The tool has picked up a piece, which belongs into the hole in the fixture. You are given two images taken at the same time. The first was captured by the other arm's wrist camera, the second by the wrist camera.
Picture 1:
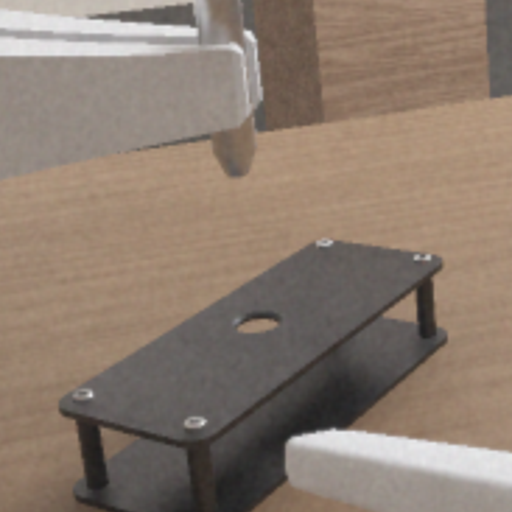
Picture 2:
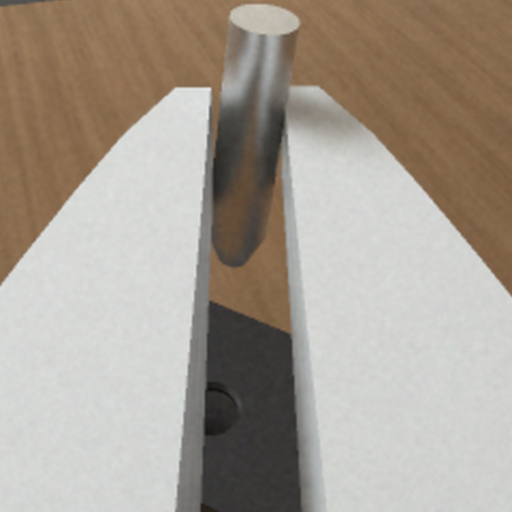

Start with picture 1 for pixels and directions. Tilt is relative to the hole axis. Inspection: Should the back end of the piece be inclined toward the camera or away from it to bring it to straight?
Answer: The back end should be inclined 4° away from the camera.
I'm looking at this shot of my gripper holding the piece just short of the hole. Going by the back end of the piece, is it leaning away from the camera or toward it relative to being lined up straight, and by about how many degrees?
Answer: Toward the camera, 4°
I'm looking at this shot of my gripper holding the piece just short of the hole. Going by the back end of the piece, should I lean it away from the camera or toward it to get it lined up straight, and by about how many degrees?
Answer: Away from the camera, 4°
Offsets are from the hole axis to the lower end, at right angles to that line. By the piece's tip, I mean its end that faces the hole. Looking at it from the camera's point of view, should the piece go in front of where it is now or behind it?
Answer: behind
